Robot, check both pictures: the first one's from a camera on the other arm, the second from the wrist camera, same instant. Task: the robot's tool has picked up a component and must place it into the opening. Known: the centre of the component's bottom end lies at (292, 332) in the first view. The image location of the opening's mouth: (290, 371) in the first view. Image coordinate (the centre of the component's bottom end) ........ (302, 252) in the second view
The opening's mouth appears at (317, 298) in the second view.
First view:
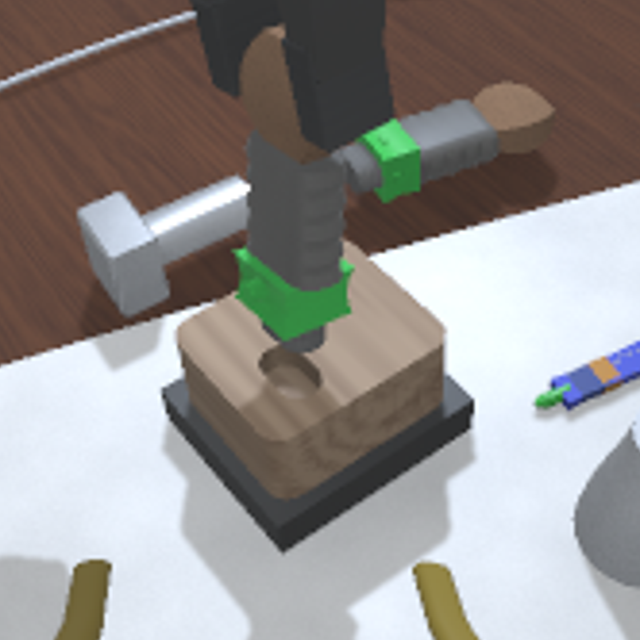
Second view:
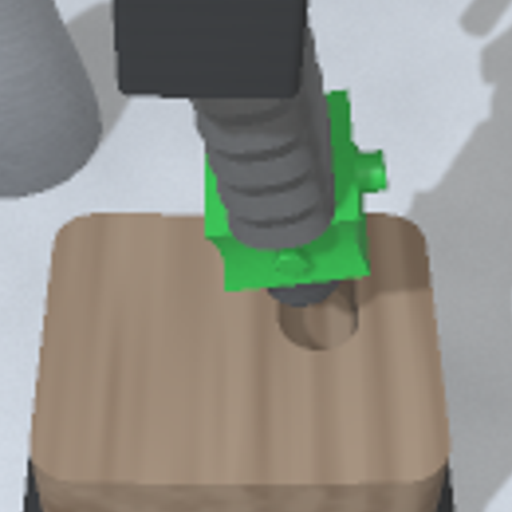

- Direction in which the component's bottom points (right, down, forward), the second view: [0.20, 0.69, 0.70]
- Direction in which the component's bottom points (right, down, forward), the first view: [-0.03, 0.76, 0.64]
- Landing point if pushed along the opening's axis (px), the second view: (299, 305)
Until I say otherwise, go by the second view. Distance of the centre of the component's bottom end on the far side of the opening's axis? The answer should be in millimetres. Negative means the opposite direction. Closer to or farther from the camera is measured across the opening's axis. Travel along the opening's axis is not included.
-1.3
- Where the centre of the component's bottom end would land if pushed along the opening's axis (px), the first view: (296, 363)
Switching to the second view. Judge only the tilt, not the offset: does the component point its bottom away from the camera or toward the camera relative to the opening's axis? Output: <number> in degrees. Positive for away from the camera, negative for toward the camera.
8
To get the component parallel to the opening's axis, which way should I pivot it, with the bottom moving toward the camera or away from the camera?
Toward
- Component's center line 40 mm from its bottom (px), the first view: (295, 165)
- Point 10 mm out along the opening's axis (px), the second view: (321, 247)
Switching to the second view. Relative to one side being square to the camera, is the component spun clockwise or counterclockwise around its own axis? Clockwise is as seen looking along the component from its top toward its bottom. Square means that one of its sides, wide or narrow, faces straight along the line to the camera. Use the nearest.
Clockwise
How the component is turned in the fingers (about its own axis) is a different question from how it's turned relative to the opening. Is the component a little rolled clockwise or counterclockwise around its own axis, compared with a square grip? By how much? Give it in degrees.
Counterclockwise, 1°
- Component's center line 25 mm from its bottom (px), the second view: (269, 124)
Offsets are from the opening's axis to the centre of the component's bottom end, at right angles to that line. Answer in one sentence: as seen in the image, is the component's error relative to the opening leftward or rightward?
Its error is leftward.
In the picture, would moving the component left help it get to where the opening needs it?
No
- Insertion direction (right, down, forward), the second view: [0.02, 0.78, 0.63]
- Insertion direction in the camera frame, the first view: [0.05, 0.62, 0.78]
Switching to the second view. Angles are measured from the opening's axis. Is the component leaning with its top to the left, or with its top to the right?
Top to the left
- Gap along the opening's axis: 10.2 mm
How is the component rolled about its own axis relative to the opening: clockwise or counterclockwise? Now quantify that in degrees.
0°
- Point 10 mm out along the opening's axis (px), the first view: (286, 341)
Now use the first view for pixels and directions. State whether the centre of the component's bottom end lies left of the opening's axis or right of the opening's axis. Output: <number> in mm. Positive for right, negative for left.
1.4
